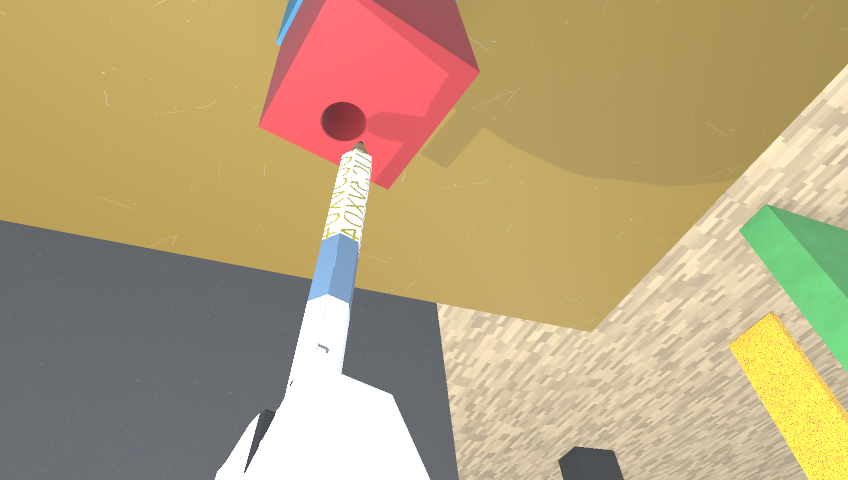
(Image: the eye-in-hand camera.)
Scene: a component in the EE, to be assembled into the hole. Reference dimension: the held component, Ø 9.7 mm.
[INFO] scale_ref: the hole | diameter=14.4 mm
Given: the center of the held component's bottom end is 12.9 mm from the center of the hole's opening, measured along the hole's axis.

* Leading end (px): [361, 142]
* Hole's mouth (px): [343, 122]
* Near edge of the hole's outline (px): [344, 102]
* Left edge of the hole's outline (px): [321, 121]
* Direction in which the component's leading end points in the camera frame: [0.00, -0.65, 0.76]
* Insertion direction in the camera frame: [-0.08, -0.69, 0.72]
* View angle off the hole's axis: 30.9°
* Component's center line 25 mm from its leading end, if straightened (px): [360, 192]
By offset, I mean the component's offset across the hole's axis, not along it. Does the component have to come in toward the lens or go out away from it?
out
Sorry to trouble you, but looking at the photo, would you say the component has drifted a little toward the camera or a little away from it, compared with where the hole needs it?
toward
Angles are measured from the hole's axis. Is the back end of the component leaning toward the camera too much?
Yes
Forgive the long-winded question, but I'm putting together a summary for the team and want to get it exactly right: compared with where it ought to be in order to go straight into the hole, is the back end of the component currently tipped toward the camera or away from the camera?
Toward
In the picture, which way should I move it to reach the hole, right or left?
left
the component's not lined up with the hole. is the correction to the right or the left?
to the left
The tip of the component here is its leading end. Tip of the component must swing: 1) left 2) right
1
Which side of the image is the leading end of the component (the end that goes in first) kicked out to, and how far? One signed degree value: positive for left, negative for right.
-5.2°
